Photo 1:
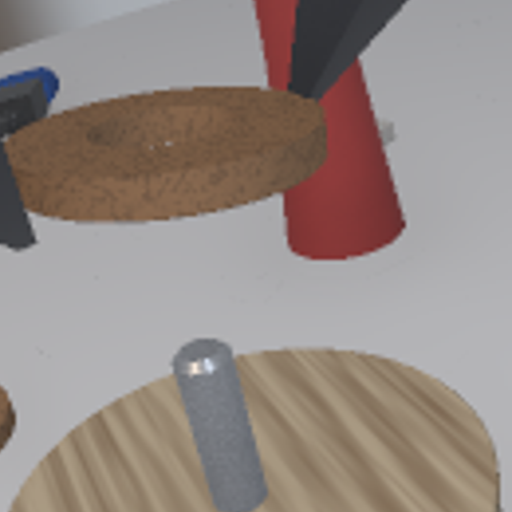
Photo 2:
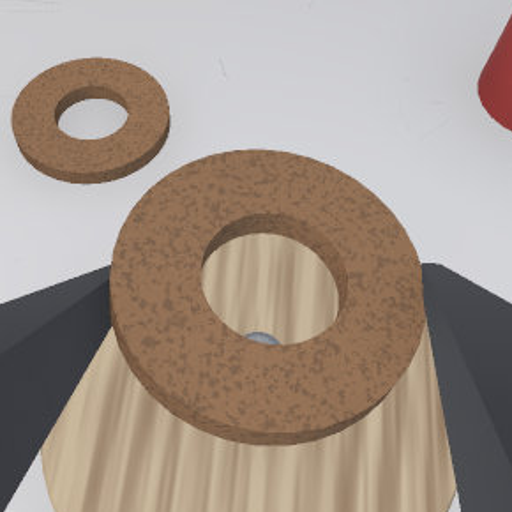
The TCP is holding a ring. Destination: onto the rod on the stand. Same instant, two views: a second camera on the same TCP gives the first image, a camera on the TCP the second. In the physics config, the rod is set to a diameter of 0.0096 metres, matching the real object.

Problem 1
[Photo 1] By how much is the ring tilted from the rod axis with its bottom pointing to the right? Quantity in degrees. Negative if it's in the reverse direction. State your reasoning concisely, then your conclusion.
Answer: Bottom at (166, 164)
10 mm back along its center line: (157, 92)
If it were straight, that would be at (148, 95)
The difference has a component of 10.1 px to the right
At about 7.62 px/mm, that's 10.1 / 7.62 = 1.3 mm
Its top leans asin(1.3 / 10) = 7° that way, so its bottom points to the left
=> -7
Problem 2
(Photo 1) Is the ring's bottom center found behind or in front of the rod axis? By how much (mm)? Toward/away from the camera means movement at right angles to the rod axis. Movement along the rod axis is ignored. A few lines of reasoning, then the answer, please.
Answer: Photo 1: bottom at (166, 164), rod at (199, 349)
Photo 2: bottom at (268, 294), rod at (257, 352)
Let g be the gap along the axis, d the offset away from photo 1's camera, and s the offset to the right in photo 1
s ≈ 2.4 mm
In photo 1 it looks 25.0 mm out along the axis: 0.86 g + 0.51 d - 0.01 s = 25.0
In photo 2 it looks 8.1 mm out along the axis: 0.41 g + 0.88 d - 0.23 s = 8.1
Solving: g = 32.2 mm, d = -5.1 mm
=> in front, 5.1 mm
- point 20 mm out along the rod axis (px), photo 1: (167, 233)
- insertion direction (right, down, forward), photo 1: [0.25, 0.88, 0.40]
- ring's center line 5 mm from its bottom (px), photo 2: (275, 277)
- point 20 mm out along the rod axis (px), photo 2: (260, 299)
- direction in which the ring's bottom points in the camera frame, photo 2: [-0.25, 0.56, 0.79]
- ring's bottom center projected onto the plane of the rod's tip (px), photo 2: (262, 381)
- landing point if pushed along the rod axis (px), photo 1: (219, 361)
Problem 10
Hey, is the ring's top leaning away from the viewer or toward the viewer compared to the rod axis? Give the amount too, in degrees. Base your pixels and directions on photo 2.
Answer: 0°
